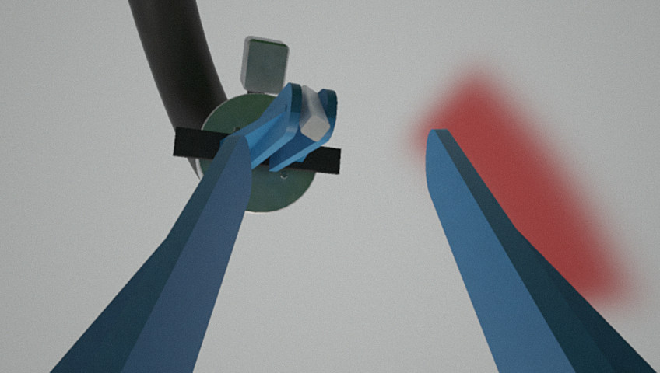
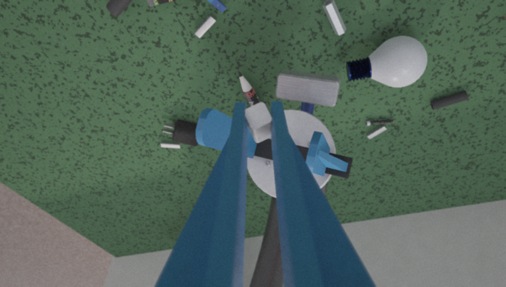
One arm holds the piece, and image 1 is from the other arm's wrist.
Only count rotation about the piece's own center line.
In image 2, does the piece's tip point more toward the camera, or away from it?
away
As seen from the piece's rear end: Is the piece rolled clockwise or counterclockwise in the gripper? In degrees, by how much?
24° counterclockwise
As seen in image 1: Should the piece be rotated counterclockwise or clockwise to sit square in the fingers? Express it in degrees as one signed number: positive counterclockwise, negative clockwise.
24
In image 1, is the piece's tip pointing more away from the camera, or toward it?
toward
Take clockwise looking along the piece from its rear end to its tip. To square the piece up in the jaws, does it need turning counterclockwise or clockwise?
clockwise
